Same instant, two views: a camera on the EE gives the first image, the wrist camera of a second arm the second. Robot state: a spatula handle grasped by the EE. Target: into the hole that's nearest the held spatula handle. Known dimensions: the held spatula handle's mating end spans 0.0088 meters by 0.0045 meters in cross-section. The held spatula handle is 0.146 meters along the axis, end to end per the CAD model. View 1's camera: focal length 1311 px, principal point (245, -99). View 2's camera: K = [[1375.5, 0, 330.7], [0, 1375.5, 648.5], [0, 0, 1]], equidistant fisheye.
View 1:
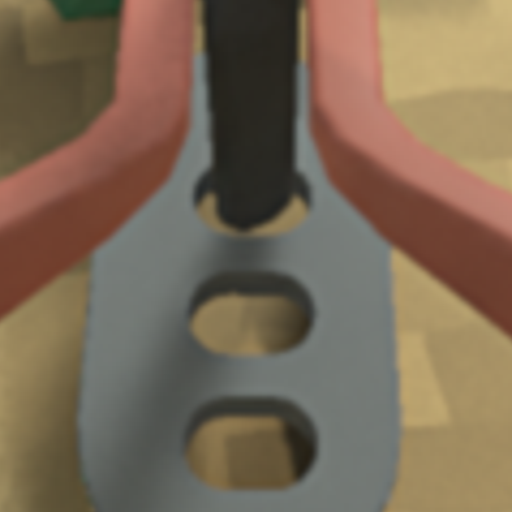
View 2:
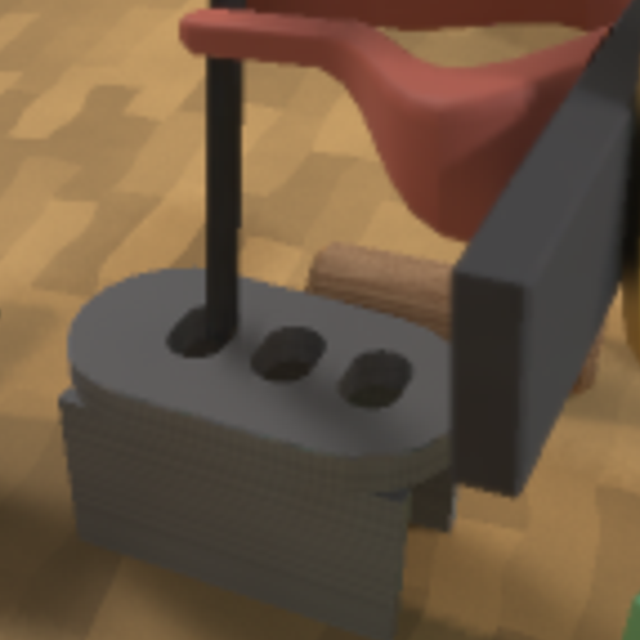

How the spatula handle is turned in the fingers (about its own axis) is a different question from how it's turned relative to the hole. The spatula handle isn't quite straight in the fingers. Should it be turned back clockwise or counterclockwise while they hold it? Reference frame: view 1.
It should be turned back clockwise, 25 degrees.
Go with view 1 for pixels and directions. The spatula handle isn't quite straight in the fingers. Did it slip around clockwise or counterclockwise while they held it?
It slipped around counterclockwise, 25 degrees.
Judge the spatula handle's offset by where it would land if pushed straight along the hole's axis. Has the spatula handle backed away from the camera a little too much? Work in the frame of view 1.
No
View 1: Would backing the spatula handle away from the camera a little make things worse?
No
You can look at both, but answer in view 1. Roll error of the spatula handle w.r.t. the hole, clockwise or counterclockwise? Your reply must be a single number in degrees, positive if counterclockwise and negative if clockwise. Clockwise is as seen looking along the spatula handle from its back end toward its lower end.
25
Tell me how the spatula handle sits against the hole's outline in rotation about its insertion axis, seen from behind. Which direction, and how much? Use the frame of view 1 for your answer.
Counterclockwise, 25 degrees
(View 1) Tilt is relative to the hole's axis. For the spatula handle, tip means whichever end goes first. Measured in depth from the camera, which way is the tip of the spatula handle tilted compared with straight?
Away from the camera
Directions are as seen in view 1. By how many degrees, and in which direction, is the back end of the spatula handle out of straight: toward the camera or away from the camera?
2°, toward the camera
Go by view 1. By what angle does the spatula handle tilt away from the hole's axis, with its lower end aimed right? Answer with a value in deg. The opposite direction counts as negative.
1
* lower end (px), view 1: (255, 216)
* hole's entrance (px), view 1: (252, 196)
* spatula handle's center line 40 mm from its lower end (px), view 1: (252, 17)
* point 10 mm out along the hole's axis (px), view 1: (253, 151)
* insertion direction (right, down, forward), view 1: [0.00, 0.64, 0.77]
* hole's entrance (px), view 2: (204, 330)
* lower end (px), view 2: (222, 330)
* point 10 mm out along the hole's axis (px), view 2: (202, 273)
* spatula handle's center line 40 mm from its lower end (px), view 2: (225, 81)
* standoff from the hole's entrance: 0.6 mm
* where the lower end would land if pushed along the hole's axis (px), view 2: (222, 334)
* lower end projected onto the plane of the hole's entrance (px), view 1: (255, 219)
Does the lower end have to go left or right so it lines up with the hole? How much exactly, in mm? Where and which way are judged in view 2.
left, 2.5 mm
